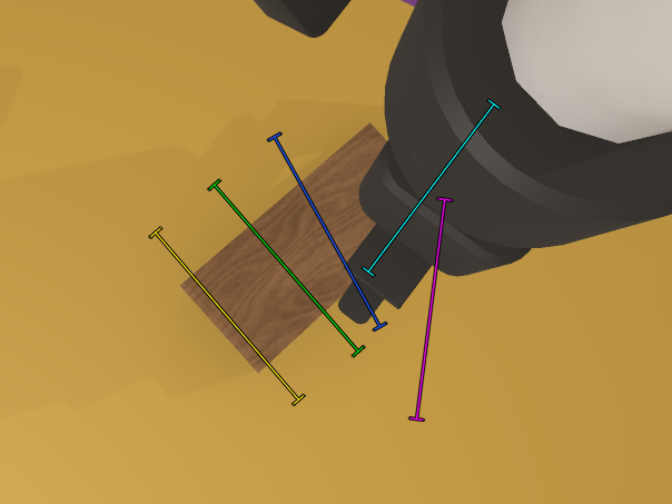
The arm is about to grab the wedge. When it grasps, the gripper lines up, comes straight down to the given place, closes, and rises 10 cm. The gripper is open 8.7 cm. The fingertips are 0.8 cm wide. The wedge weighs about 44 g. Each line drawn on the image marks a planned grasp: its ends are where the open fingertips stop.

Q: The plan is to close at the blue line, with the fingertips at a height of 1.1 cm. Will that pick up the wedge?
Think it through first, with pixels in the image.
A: Open fingertips: (274, 136) and (379, 326)
Way in: clear.
The fingers overlap it by 0.6 cm from their tips.
Width at the pads: 4.6 cm
Once gripped, the pads press on it about 15° from head-on.
Weight: about 44 g
Center of mass: (290, 266), 2.0 cm horizontally from the middle of where it's gripped
The pads can hold that.
Answer: Yes
